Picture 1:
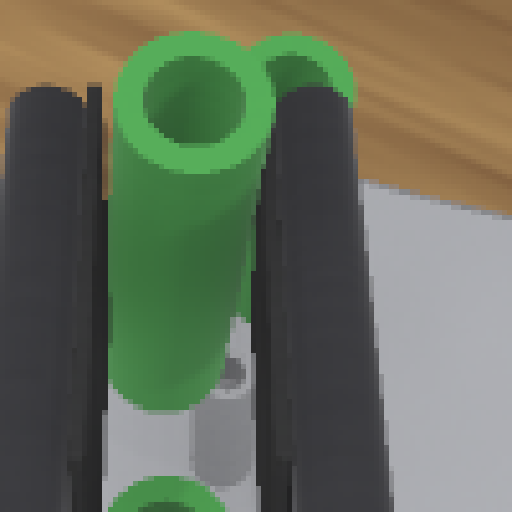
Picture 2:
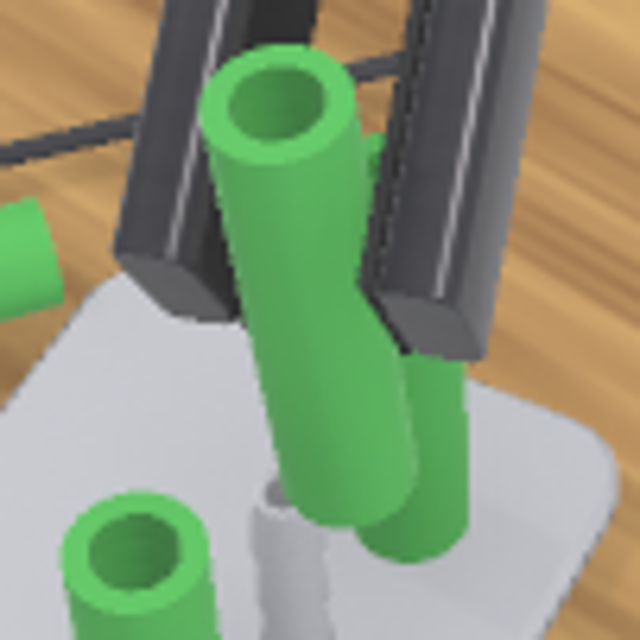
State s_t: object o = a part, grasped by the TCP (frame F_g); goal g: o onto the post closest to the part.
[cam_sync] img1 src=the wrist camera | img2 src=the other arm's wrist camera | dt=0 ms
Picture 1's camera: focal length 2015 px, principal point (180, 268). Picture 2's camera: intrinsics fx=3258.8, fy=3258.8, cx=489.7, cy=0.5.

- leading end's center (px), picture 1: (163, 356)
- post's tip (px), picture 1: (227, 373)
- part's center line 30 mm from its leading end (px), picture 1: (188, 150)
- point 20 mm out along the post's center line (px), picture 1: (234, 271)
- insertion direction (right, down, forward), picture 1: [0.00, 0.36, 0.93]
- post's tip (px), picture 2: (283, 492)
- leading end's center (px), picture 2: (349, 473)
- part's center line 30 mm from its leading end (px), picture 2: (289, 167)
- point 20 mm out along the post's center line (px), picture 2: (264, 287)
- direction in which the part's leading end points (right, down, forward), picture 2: [0.08, 0.67, 0.74]
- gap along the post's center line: 3.3 mm
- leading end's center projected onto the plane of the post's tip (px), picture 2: (352, 506)
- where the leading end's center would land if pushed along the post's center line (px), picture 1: (163, 371)
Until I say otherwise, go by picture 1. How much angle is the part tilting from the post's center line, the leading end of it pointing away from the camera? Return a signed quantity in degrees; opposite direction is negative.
-4
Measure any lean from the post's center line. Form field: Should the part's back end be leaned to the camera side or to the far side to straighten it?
The back end should be leaned 4° to the camera side.
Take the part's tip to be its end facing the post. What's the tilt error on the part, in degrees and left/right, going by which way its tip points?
3° left
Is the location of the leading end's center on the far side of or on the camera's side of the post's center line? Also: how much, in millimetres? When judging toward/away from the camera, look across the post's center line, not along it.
0.0 mm
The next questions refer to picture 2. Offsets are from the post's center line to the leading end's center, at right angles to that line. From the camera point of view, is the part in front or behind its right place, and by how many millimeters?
In front, 1.5 mm
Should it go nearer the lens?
No
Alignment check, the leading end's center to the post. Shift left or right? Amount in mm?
left, 4.2 mm
